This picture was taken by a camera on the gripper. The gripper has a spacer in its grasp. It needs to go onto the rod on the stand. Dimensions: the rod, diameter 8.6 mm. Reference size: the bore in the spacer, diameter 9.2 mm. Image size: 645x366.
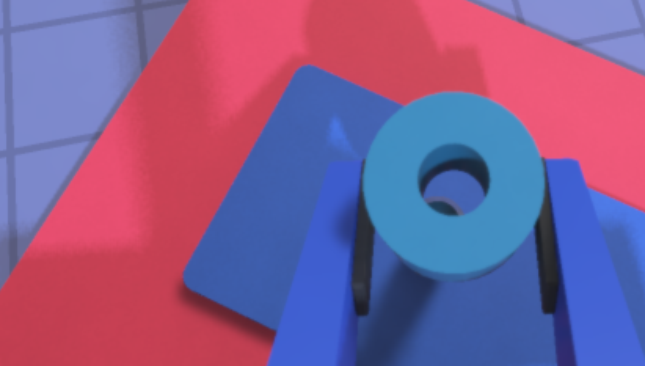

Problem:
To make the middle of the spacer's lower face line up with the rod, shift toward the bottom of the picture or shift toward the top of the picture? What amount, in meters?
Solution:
0.0023 m down
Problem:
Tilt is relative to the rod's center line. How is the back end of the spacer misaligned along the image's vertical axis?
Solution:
Tilted down
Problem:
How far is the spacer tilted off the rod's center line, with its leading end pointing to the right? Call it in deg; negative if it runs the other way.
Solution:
5
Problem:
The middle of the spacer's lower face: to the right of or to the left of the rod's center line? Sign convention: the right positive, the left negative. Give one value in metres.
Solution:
0.0021
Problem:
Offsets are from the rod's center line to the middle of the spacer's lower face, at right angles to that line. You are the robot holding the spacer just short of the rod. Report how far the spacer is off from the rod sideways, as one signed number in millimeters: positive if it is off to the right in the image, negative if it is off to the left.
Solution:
+2.1 mm
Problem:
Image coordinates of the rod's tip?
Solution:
(438, 222)
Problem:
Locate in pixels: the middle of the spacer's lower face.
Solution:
(454, 201)
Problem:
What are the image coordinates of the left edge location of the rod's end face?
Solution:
(416, 222)
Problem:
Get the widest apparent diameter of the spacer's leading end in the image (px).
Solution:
156
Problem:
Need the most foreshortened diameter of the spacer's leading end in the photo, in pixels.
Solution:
154
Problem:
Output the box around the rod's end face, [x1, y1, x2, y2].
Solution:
[416, 200, 459, 244]
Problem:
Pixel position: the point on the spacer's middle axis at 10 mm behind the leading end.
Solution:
(453, 191)
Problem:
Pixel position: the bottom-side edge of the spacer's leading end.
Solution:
(454, 282)
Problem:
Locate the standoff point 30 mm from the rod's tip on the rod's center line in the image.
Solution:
(454, 170)
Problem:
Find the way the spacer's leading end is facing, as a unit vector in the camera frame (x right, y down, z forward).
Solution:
[0.01, 0.34, 0.94]
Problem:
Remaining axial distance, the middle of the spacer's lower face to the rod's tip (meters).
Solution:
Can't tell exactly when looking along the axis: roughly 0.0000 to 0.0080 m. A look from the side would help.
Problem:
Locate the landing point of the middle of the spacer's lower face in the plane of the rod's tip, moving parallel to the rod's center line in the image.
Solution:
(452, 207)
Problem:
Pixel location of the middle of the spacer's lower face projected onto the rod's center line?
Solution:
(439, 217)
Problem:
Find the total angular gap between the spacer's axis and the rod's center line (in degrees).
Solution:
7
